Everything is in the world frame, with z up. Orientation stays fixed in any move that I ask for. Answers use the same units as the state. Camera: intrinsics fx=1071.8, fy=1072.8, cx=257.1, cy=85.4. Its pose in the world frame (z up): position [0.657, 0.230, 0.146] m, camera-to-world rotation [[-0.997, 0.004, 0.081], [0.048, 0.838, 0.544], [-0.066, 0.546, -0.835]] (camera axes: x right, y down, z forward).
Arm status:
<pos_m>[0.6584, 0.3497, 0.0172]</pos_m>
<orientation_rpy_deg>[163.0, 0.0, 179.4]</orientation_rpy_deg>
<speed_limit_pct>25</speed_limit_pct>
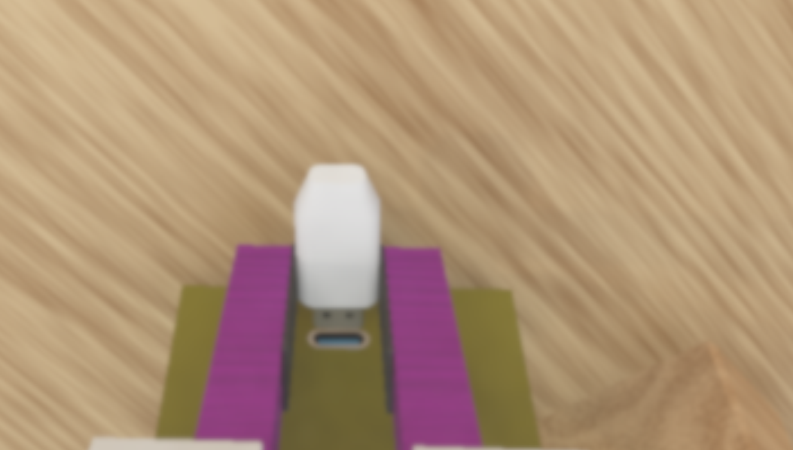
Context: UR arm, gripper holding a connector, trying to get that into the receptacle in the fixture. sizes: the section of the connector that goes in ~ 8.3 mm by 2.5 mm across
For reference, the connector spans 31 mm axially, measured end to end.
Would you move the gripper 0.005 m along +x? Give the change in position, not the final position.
[0.0050, 0.0000, 0.0000]
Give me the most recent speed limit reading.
25%
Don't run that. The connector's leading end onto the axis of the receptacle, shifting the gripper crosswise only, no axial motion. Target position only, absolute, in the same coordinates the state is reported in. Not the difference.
[0.6583, 0.3497, 0.0171]
